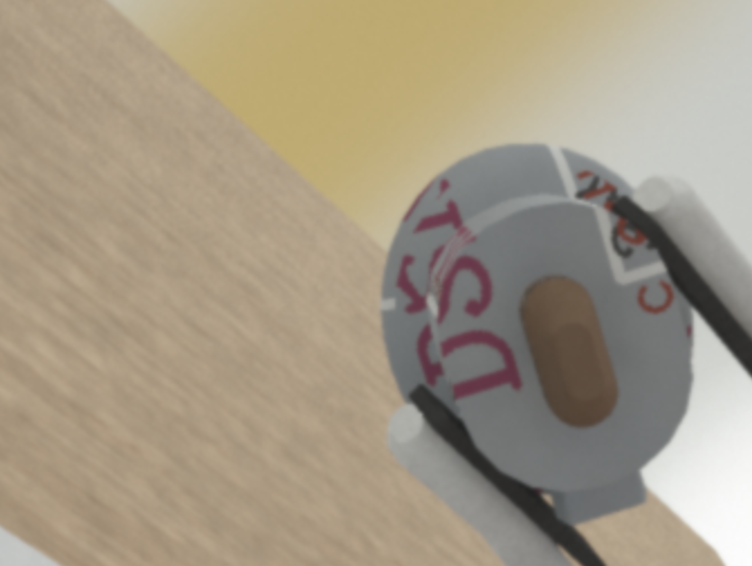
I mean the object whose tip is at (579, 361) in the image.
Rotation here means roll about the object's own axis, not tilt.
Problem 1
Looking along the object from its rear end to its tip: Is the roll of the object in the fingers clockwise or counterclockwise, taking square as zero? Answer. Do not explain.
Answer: Counterclockwise
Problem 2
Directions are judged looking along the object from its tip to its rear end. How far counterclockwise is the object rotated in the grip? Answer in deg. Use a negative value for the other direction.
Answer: -25.9
